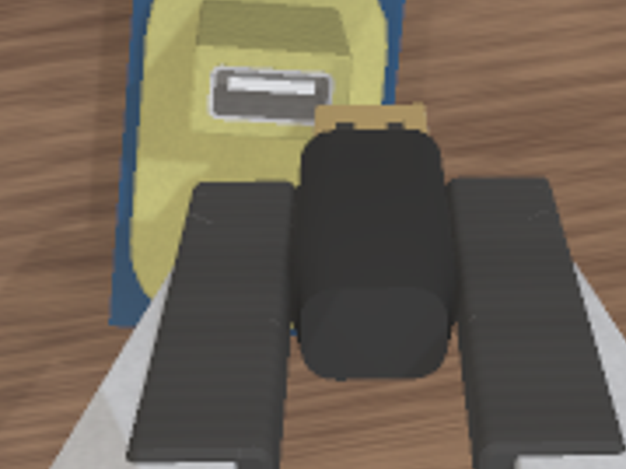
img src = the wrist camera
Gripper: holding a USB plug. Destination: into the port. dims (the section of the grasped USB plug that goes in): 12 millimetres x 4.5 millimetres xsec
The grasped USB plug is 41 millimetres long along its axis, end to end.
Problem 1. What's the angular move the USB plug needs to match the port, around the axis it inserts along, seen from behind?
7 degrees clockwise
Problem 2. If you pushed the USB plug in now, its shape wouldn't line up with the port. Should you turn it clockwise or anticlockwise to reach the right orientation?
Turn it clockwise.
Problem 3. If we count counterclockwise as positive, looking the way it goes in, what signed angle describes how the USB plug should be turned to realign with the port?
-7°
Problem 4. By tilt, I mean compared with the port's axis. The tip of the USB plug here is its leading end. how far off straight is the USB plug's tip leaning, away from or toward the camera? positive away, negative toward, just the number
-5°
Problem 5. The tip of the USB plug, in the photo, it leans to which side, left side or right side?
right
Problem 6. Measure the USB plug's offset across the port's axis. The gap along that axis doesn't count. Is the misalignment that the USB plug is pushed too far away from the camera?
Yes
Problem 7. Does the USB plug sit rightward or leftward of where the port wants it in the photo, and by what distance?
Rightward, 10.3 mm
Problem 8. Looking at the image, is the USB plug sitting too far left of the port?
No
